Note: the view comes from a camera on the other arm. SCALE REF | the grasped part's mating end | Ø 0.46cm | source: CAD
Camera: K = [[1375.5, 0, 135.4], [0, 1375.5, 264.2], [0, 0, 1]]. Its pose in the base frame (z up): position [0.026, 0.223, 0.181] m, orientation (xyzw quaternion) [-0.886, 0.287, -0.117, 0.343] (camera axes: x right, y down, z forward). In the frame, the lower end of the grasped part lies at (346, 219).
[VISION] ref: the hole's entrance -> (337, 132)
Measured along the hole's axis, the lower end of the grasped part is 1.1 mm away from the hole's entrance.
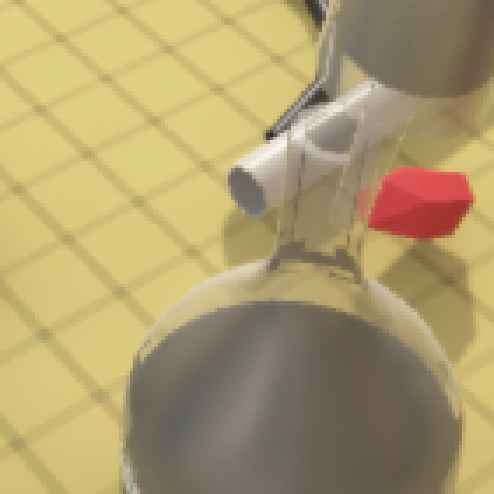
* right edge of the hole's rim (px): (368, 136)
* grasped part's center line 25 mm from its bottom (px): (415, 43)
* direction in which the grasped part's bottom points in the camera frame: [-0.12, 0.60, 0.79]
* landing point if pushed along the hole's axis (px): (345, 226)

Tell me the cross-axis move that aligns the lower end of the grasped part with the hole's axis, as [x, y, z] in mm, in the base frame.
[9.1, 11.6, 0.0]

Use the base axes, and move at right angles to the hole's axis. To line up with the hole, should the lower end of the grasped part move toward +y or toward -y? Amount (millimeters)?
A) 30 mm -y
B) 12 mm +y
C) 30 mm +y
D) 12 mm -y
B

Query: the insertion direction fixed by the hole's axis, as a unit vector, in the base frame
[0.00, 0.00, -1.00]

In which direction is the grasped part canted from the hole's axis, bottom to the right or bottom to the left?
left

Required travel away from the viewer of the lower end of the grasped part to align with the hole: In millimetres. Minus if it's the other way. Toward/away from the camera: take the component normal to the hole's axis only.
15

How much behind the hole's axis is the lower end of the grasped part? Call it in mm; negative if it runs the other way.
-15

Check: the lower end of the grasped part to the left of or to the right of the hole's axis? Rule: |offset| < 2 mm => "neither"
right

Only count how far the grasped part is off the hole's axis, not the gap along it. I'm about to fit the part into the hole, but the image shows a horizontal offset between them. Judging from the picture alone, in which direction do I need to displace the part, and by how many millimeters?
Left, 3 mm.

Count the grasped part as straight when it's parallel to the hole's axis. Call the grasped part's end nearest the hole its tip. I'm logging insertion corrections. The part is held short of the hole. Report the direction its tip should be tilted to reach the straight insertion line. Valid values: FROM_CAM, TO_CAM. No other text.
TO_CAM

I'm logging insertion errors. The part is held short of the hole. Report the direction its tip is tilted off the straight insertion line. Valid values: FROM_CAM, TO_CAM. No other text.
FROM_CAM
